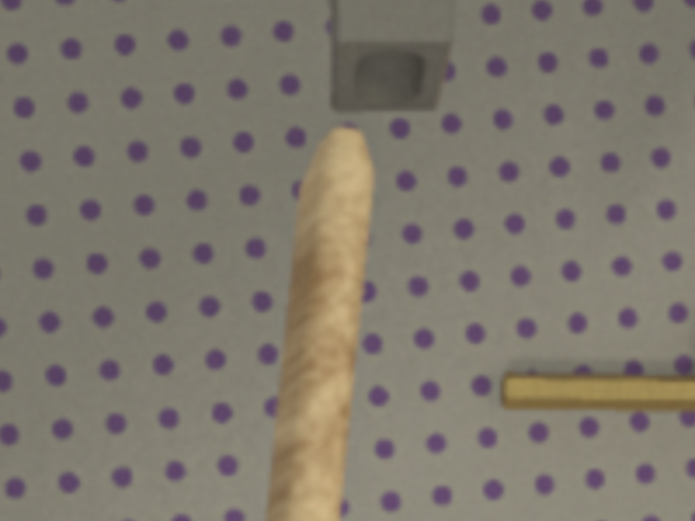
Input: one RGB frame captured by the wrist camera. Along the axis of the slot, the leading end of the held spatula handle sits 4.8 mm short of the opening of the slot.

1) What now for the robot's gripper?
Tilt the held spatula handle's tail end 6° right, pivoting on its leading end. Twist it 16° counterclockwise, as seen from its tail end. Shift the held spatula handle 5 mm right and 3 mm to the near side. Then guide it straight in.
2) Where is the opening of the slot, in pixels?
(389, 78)
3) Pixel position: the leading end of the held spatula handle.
(340, 141)
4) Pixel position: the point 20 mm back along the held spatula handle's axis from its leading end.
(319, 346)
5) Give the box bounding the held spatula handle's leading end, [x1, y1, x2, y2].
[318, 127, 362, 153]
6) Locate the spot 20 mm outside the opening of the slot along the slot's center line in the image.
(391, 288)
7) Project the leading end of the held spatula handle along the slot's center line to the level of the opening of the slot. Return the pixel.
(339, 91)
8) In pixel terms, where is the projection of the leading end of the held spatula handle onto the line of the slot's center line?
(389, 128)
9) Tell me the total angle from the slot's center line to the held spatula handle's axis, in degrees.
6°
